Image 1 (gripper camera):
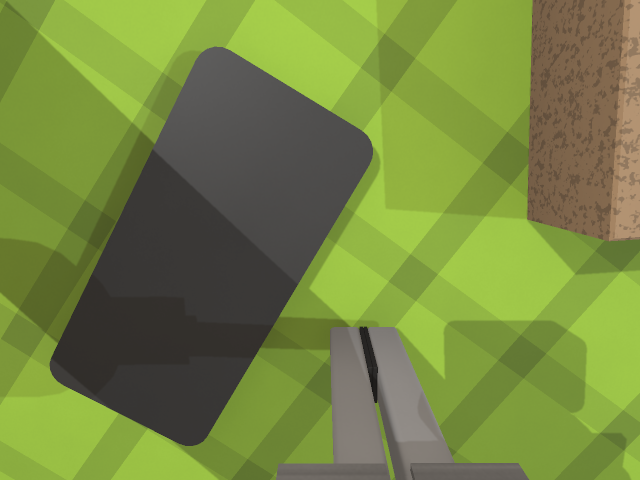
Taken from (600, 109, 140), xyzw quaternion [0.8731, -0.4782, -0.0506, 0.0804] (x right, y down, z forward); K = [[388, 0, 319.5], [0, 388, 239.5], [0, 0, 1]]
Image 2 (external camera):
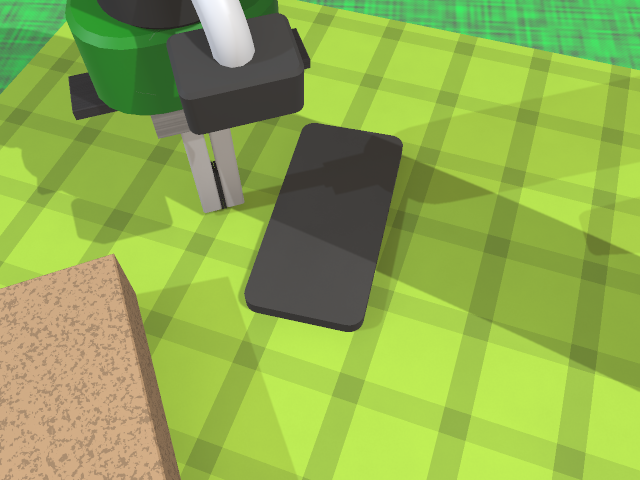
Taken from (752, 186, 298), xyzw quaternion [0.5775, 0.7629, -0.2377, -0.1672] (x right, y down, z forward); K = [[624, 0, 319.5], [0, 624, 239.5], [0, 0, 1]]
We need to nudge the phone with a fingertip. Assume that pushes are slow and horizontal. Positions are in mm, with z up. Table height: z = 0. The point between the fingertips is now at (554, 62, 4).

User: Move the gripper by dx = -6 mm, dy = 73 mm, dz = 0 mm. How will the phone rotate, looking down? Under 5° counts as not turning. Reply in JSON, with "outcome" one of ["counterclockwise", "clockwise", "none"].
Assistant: {"outcome": "none"}

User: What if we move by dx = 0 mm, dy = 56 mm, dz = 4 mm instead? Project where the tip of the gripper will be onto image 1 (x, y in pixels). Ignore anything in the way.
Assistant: (230, 265)

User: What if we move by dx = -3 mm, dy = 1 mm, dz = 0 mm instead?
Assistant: (355, 346)
